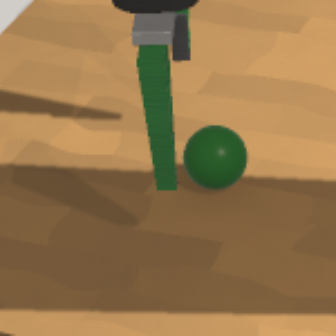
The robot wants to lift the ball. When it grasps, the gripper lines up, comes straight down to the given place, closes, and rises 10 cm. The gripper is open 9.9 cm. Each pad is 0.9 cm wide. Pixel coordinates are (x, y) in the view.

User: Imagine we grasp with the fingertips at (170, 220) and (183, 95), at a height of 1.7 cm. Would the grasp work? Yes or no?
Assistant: No
